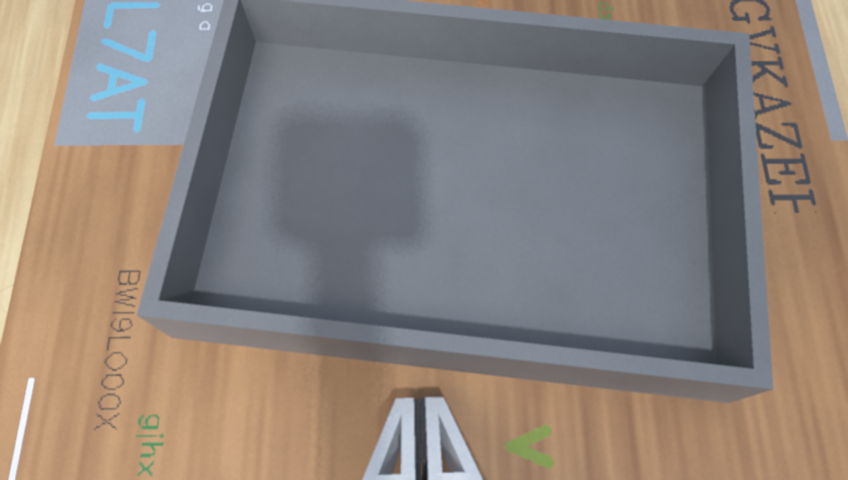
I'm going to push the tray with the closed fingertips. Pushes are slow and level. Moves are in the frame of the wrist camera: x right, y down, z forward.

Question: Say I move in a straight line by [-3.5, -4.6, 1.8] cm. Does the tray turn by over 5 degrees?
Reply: Yes.
